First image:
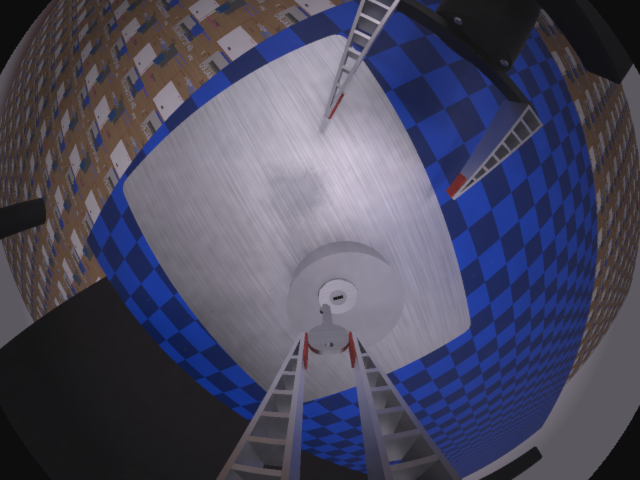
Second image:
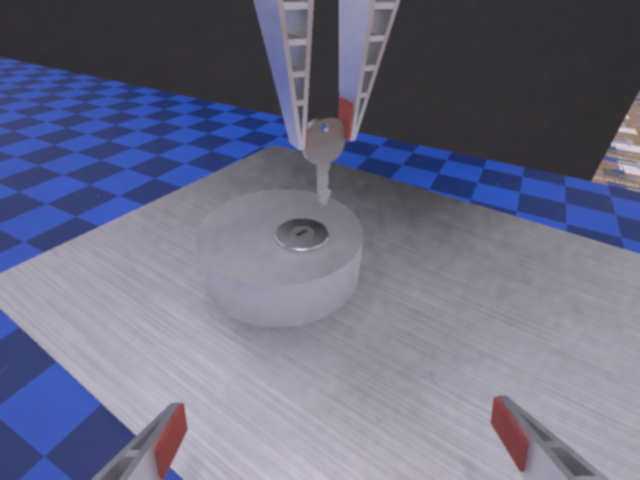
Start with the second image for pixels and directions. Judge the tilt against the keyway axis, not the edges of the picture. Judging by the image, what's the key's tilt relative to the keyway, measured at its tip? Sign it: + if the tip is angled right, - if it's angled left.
3°
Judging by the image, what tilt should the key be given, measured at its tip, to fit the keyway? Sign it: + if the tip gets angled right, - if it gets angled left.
-3°
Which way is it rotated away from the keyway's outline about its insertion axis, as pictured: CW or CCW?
CW
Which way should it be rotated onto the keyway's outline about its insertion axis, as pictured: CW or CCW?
CCW
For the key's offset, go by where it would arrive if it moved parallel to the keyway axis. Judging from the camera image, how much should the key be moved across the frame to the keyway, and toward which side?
11.6 mm toward the left
